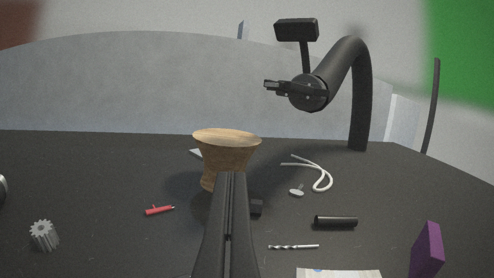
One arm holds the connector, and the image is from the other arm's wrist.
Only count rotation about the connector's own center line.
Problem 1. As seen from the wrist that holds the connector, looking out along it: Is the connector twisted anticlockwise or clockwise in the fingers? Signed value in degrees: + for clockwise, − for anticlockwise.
+1
